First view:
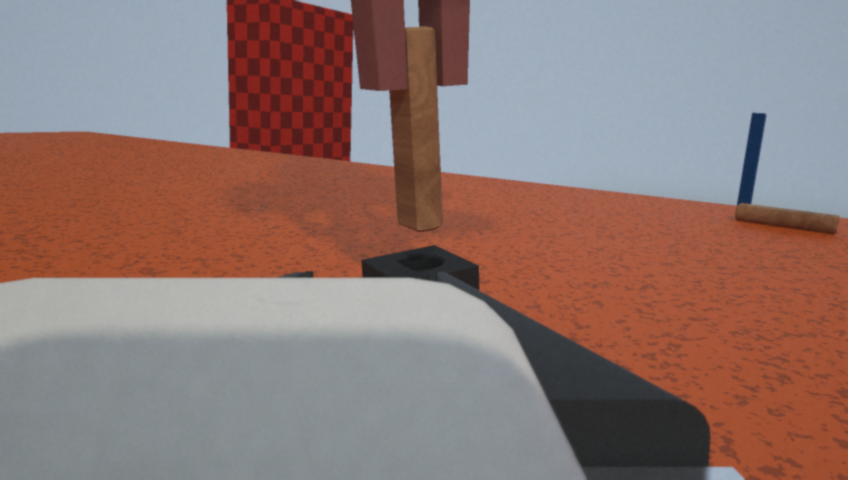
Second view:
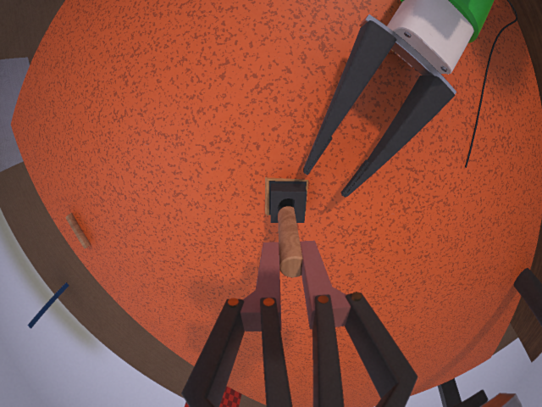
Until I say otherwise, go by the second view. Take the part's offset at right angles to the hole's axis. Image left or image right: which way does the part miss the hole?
Image left
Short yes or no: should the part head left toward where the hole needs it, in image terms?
No
